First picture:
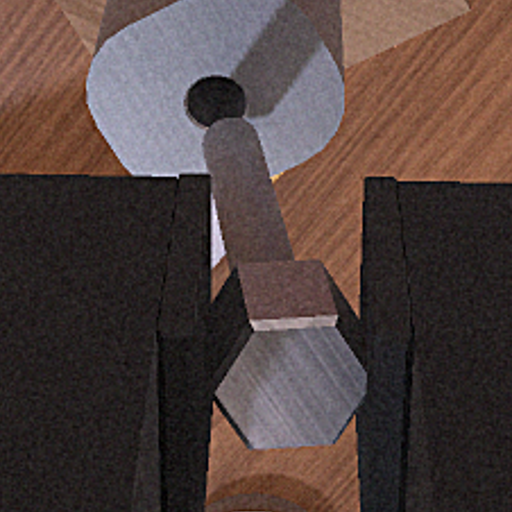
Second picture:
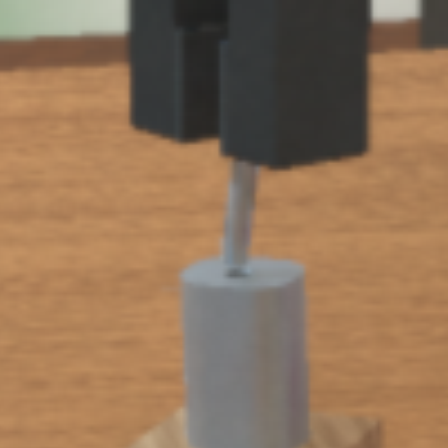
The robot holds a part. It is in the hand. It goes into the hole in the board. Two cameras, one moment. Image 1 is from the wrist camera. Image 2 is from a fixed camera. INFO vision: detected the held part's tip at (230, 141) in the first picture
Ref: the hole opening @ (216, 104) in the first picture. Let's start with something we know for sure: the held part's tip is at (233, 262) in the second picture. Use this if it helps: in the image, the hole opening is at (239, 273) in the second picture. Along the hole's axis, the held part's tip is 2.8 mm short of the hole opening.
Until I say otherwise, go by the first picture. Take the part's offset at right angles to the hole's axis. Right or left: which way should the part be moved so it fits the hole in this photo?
left
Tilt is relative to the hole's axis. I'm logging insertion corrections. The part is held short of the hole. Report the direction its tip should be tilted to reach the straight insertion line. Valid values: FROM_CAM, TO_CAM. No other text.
TO_CAM
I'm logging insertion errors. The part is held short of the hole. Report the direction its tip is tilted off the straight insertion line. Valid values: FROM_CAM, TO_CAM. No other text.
FROM_CAM
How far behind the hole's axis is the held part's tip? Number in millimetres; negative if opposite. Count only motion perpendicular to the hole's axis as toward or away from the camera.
2.1
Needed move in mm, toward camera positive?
2.1 mm
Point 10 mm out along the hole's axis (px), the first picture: (211, 161)
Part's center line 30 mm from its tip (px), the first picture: (277, 324)
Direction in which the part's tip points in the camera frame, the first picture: [-0.12, -0.38, 0.92]
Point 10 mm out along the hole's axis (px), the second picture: (237, 220)
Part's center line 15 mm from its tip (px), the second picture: (243, 185)
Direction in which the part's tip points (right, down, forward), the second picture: [-0.10, 0.94, 0.34]
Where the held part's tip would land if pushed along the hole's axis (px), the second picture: (234, 277)
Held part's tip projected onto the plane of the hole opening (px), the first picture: (231, 125)
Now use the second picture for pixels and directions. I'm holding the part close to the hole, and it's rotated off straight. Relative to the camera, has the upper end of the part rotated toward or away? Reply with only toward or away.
toward
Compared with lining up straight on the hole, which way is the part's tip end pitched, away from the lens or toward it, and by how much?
Away from the lens, 4.6°
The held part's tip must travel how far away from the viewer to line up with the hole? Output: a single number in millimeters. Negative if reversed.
2.4
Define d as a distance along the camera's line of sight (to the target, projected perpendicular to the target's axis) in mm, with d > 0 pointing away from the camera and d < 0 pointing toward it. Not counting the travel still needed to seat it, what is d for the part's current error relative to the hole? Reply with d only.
-2.4
